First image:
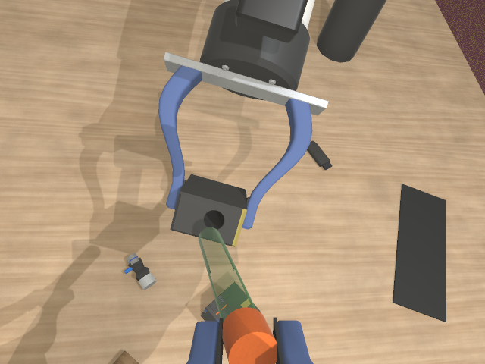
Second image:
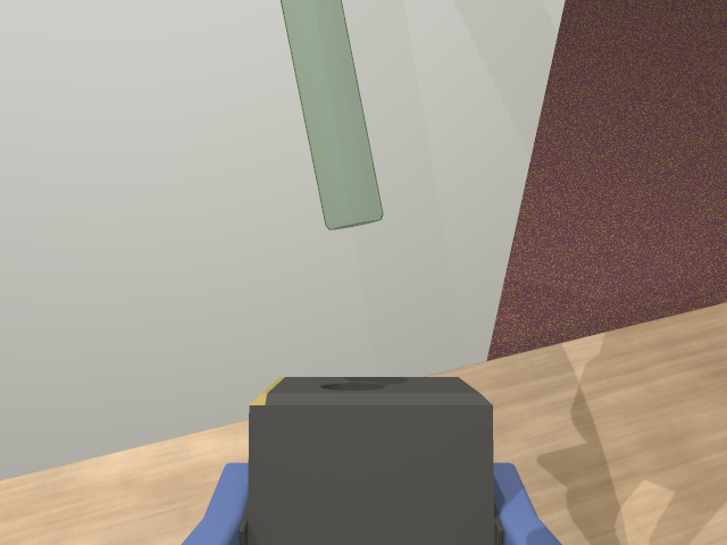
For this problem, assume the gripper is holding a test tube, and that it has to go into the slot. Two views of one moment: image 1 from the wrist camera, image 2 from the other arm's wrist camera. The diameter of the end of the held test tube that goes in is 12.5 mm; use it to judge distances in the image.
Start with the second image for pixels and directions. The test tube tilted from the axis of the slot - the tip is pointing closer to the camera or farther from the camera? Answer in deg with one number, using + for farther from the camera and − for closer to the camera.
5.4
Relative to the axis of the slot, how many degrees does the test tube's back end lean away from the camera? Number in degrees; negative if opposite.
-5.4
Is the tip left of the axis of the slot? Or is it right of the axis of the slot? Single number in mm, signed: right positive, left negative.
0.5
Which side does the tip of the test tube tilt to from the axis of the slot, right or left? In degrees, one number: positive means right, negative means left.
11.3
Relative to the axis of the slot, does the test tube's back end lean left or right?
Left
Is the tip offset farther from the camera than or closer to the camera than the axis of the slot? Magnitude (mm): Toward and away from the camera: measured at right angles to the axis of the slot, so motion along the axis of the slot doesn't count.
Closer, 1.6 mm
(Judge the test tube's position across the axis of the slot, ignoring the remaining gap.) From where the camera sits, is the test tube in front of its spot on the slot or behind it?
in front
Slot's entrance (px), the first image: (213, 220)
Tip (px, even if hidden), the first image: (209, 237)
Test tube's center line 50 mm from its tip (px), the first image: (224, 276)
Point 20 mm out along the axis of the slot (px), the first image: (211, 231)
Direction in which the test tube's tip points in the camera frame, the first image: [-0.21, -0.19, 0.96]
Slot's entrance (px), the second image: (352, 385)
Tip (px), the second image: (355, 224)
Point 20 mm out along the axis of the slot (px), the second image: (353, 290)
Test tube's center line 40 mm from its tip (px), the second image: (317, 35)
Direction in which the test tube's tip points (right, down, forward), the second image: [0.19, 0.98, 0.04]
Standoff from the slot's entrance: 33.6 mm
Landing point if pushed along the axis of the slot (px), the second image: (355, 386)
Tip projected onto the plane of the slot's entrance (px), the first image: (213, 217)
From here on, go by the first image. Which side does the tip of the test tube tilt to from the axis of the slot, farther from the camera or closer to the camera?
Farther
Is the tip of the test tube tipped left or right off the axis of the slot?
Left
